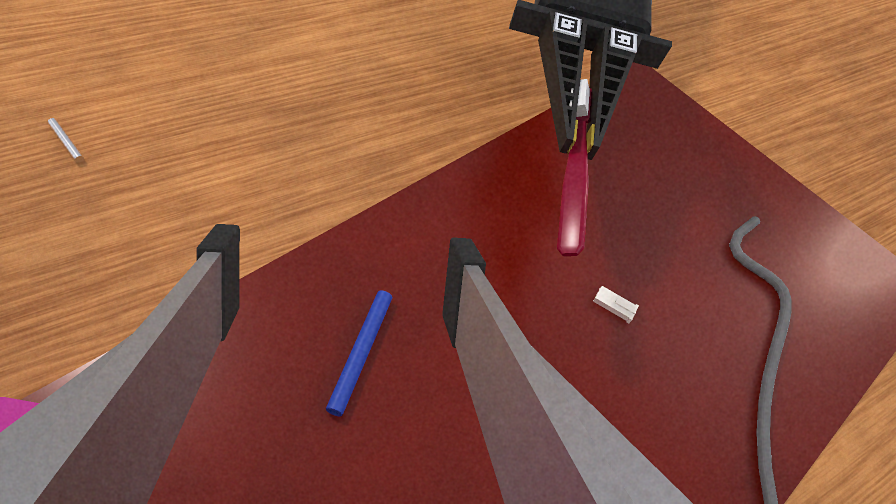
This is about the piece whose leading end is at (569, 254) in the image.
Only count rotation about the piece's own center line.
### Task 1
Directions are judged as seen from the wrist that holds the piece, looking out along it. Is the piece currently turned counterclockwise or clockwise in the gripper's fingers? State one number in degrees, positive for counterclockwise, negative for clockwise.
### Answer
-31
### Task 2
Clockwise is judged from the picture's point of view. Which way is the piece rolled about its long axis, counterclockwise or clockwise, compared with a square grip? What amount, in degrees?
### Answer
31 deg counterclockwise
